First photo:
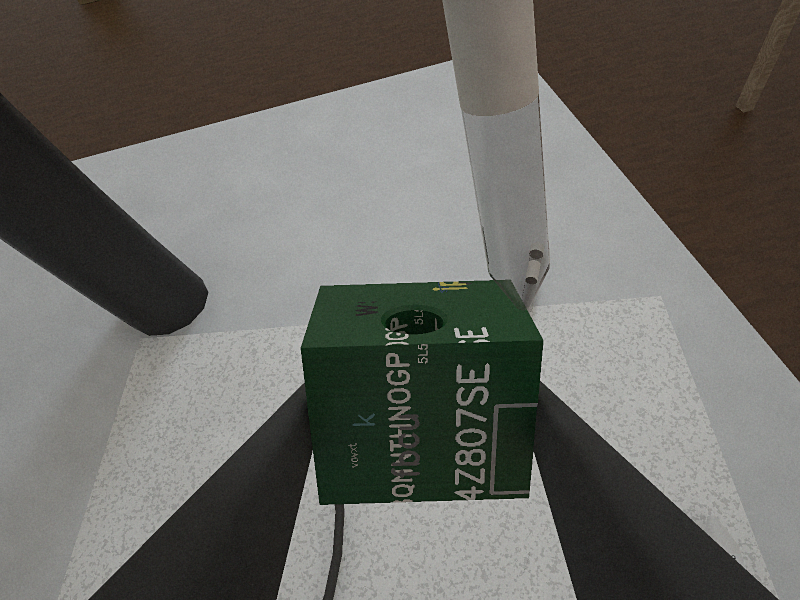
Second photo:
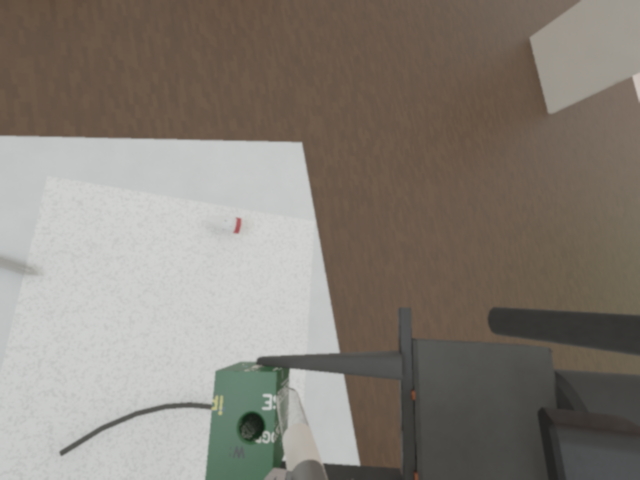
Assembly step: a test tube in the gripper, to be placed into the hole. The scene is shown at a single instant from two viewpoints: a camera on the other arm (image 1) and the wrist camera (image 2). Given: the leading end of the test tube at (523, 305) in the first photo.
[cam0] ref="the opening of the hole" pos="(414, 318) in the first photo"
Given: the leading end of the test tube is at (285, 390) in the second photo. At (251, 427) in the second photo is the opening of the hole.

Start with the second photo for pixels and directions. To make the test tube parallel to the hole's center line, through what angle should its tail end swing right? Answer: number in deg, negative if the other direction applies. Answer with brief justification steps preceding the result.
Tip at (285, 390)
50 mm back along its center line: (304, 464)
If it were straight, that would be at (255, 425)
The difference has a component of 47.8 px right
At about 3.36 px/mm, that's 47.8 / 3.36 = 14.2 mm
Its tail end leans asin(14.2 / 50) = 16° that way, so its tip points left
=> -16
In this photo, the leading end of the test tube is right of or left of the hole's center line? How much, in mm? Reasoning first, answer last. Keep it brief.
Tip at (285, 390), hole at (251, 427)
Gap along the axis ≈ 10.7 mm
Pushed straight in, it lands at (289, 385)
Its miss has a component of 36.8 px right
Scale that way ≈ 2.05 px/mm
Offset = 36.8 / 2.05 = 18.0 mm
=> Right, 18.0 mm
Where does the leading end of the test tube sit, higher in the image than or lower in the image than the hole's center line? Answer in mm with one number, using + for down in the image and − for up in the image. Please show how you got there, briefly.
Tip at (285, 390), hole at (251, 427)
Gap along the axis ≈ 10.7 mm
Pushed straight in, it lands at (289, 385)
Its miss has a component of 42.5 px up in the image
Scale that way ≈ 2.31 px/mm
Offset = 42.5 / 2.31 = 18.4 mm
=> -18.4
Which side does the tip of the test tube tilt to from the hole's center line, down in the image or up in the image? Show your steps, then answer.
Tip at (285, 390)
50 mm back along its center line: (304, 464)
If it were straight, that would be at (255, 425)
The difference has a component of 41.5 px down in the image
At about 3.9 px/mm, that's 41.5 / 3.9 = 10.6 mm
Its tail end leans asin(10.6 / 50) = 12° that way, so its tip points up in the image
=> Up
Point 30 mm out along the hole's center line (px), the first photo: (411, 177)
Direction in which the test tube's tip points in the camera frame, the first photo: [0.23, 0.73, 0.64]
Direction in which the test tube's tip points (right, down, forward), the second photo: [-0.22, 0.05, 0.97]
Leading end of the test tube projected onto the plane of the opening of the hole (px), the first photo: (519, 358)
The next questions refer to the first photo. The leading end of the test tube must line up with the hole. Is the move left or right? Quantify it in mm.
Left, 20.7 mm
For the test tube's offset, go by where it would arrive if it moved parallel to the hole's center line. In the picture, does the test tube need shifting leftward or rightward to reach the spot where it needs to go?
It needs shifting leftward.
